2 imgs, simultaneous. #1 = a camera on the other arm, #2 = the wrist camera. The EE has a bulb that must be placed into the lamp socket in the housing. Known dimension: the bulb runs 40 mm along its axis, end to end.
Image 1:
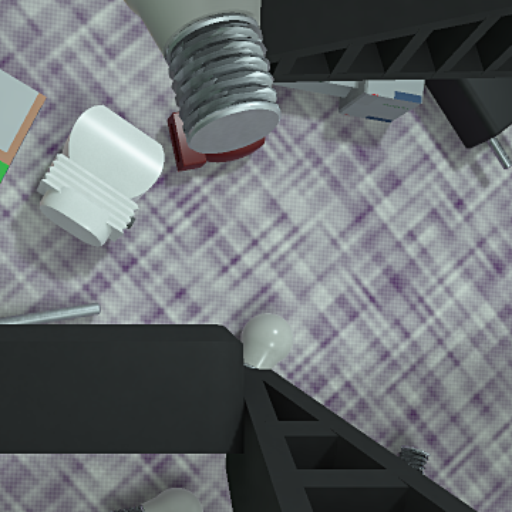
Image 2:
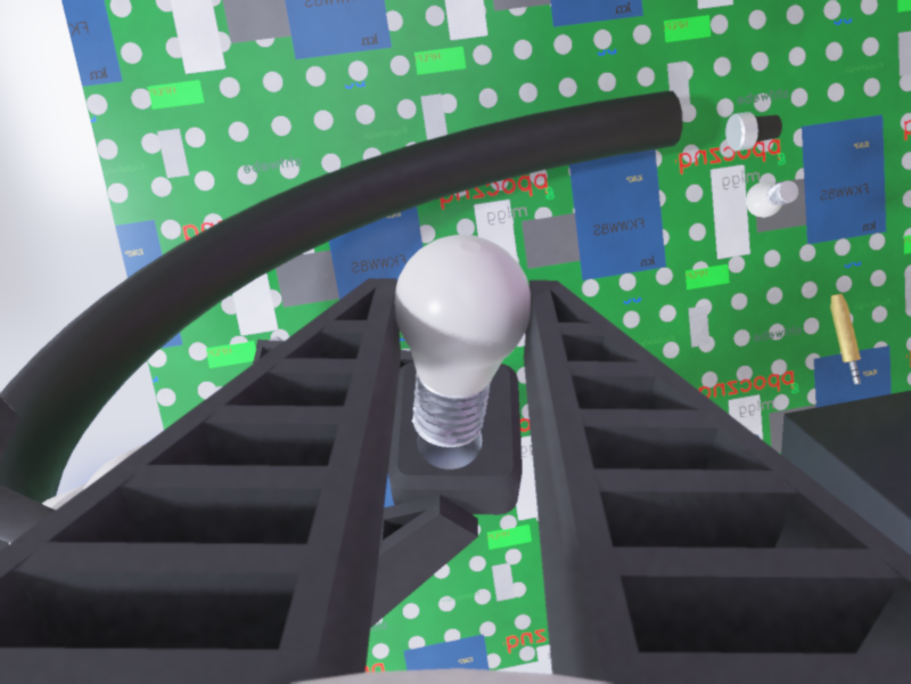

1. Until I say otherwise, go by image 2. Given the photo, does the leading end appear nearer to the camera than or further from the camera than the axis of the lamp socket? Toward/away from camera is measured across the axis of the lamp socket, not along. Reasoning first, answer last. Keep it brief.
Image 2: leading end at (447, 422), lamp socket at (449, 439)
Image 1: leading end at (234, 132), lamp socket at (147, 335)
Let g be the gap along the axis, d the offset away from image 2's camera, and s the offset to the right in image 2
s ≈ -0.3 mm
In image 2 it looks 3.4 mm out along the axis: 0.49 g + 0.87 d = 3.4
In image 1 it looks 28.2 mm out along the axis: 0.99 g + 0.01 d - 0.12 s = 28.2
Solving: g = 28.6 mm, d = -12.2 mm
Final answer: nearer
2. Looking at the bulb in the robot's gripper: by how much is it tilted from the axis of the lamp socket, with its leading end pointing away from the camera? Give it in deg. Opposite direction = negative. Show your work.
Leading end at (447, 422)
30 mm back along its center line: (463, 298)
If it were straight, that would be at (446, 325)
The difference has a component of 29.8 px further from the camera
At about 4.63 px/mm, that's 29.8 / 4.63 = 6.4 mm
Its rear end leans asin(6.4 / 30) = 12° that way, so its leading end points nearer to the camera
Final answer: -12
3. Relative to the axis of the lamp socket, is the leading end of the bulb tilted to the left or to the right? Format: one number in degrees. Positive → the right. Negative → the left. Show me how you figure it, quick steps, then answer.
Leading end at (447, 422)
30 mm back along its center line: (463, 298)
If it were straight, that would be at (446, 325)
The difference has a component of 18.2 px to the right
At about 6.05 px/mm, that's 18.2 / 6.05 = 3.0 mm
Its rear end leans asin(3.0 / 30) = 6° that way, so its leading end points to the left
Final answer: -6
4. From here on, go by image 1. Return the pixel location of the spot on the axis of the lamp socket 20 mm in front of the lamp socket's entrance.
(147, 192)
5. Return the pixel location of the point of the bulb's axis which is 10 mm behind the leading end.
(217, 66)
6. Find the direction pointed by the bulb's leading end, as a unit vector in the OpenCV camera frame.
[0.22, 0.97, -0.11]
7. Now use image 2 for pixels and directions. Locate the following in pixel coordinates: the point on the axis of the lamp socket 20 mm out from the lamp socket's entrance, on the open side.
(448, 393)
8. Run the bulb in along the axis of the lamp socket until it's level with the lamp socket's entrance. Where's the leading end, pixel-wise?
(449, 486)
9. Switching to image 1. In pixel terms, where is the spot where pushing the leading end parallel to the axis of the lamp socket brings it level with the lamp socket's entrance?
(234, 335)
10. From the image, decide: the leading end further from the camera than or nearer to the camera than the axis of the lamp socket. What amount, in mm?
further, 1.4 mm
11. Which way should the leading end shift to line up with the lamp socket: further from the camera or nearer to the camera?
nearer
